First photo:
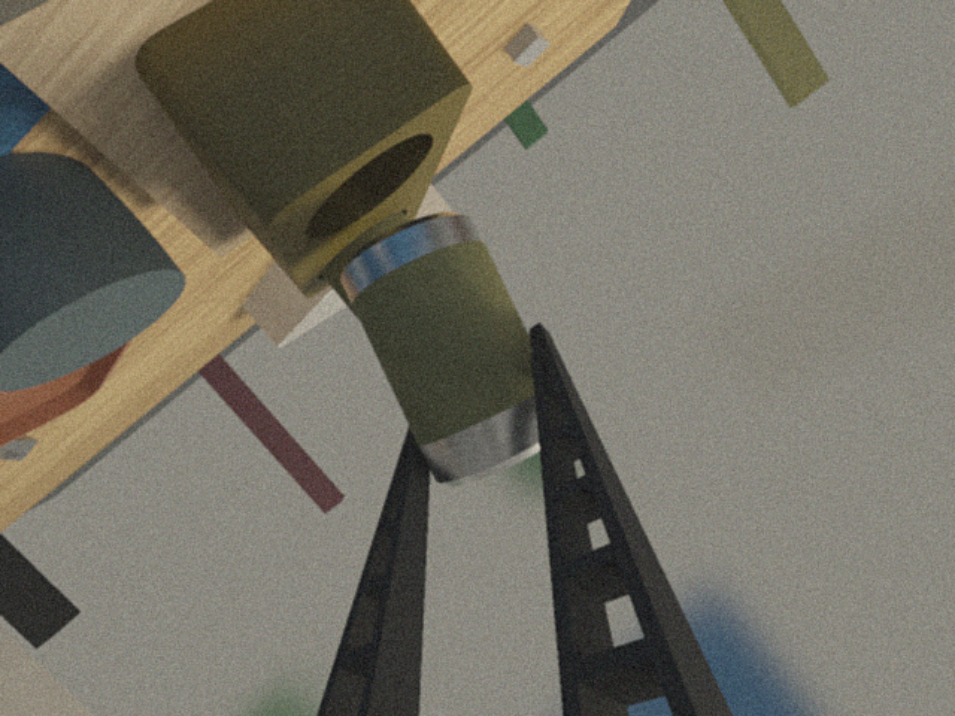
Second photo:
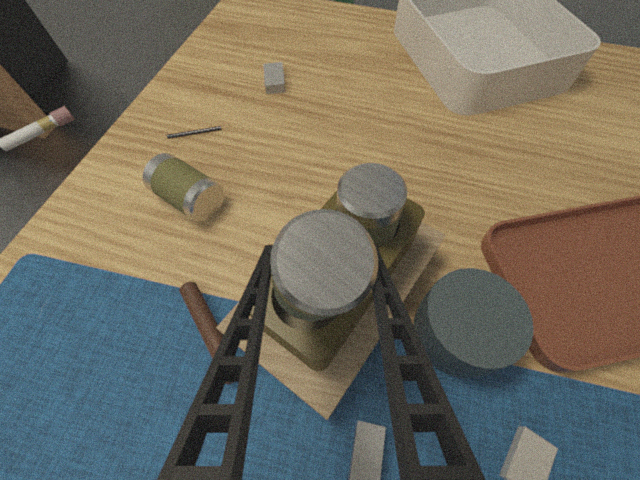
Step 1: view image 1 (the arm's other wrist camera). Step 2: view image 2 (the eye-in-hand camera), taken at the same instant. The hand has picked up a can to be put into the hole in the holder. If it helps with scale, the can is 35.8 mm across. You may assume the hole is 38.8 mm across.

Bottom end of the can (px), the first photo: (405, 245)
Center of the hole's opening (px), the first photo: (370, 189)
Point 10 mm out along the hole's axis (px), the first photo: (397, 223)
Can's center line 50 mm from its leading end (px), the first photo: (491, 427)
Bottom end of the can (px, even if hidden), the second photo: (310, 283)
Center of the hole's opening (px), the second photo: (308, 294)
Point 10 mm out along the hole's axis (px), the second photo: (306, 287)
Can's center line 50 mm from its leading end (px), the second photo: (323, 263)
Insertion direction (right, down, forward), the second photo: [0.02, 0.48, 0.88]
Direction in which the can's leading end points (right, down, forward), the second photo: [-0.12, 0.26, 0.96]
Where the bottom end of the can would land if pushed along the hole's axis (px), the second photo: (311, 294)
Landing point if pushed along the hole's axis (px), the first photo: (365, 194)

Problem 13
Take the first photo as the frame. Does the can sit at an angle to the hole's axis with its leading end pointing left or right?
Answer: Right

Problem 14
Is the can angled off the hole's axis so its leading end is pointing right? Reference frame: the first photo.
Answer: Yes

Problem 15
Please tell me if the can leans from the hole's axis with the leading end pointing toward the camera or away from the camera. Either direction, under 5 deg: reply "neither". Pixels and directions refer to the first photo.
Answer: Away

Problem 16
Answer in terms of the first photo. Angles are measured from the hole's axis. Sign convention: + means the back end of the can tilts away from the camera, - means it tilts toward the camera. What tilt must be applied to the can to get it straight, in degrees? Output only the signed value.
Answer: +10

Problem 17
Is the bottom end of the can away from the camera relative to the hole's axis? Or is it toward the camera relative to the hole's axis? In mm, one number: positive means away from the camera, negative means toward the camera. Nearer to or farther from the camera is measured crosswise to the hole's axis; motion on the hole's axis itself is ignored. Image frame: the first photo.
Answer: 0.6

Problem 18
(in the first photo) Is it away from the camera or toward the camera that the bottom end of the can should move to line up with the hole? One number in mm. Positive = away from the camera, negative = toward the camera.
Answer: -0.6

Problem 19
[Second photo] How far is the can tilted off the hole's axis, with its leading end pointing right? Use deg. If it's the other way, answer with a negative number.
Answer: -6
